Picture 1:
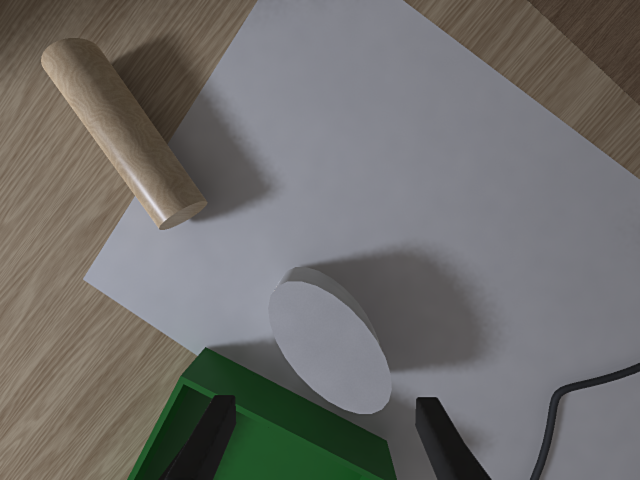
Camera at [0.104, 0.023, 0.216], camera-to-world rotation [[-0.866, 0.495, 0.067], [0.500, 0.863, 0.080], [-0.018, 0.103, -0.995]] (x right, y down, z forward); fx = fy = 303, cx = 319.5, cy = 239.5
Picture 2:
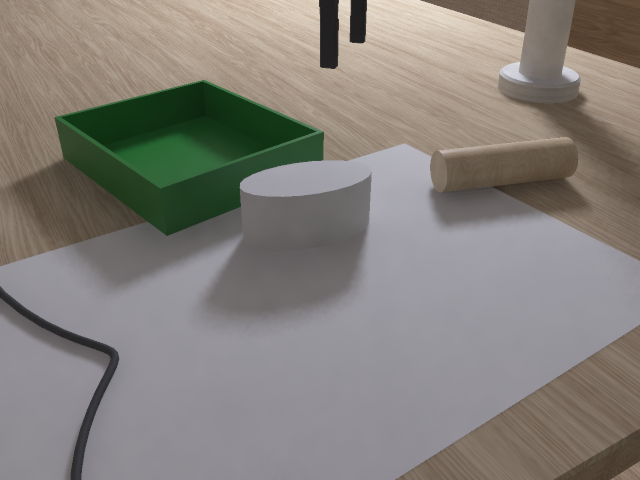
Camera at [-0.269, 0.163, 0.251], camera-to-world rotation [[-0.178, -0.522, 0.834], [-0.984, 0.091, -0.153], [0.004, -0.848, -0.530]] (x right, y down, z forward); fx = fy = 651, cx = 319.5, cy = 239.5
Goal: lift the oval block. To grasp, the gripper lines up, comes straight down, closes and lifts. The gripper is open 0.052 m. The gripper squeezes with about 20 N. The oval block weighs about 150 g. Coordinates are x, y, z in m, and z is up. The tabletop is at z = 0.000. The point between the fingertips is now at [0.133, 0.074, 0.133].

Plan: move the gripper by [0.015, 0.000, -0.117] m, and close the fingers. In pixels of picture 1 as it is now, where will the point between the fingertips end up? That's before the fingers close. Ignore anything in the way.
[306, 306]

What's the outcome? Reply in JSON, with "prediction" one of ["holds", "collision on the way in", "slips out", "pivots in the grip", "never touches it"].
{"prediction": "collision on the way in"}
